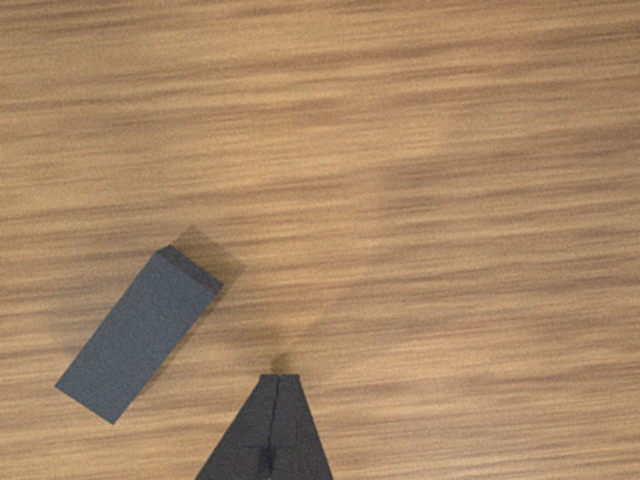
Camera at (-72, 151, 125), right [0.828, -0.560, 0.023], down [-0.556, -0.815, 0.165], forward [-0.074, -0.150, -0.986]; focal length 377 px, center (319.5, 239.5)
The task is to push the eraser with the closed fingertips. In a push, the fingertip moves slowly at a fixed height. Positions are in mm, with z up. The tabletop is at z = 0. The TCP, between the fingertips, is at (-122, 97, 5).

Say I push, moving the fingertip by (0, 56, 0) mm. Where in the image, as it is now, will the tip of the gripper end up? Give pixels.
(180, 259)

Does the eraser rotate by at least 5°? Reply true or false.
true
